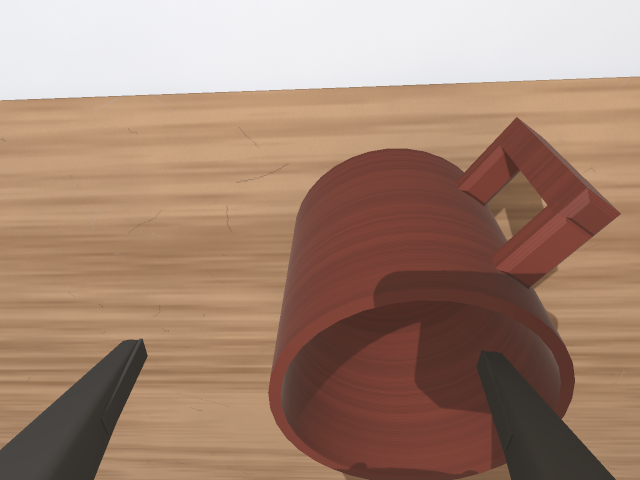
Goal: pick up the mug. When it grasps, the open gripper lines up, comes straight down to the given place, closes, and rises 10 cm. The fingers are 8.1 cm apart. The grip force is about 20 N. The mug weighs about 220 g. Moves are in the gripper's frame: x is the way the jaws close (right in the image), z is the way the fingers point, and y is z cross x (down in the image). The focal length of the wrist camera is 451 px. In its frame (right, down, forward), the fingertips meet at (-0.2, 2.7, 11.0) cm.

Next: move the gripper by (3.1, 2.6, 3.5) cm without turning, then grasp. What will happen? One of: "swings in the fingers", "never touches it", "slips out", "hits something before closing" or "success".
hits something before closing

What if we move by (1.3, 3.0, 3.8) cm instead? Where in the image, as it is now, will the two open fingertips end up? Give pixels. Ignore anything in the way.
(240, 326) and (471, 334)

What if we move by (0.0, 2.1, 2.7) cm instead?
(189, 329) and (443, 338)

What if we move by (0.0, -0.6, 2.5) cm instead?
(173, 264) and (460, 272)

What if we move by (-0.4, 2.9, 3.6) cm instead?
(187, 328) and (422, 335)

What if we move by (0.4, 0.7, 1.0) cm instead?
(178, 338) and (477, 348)
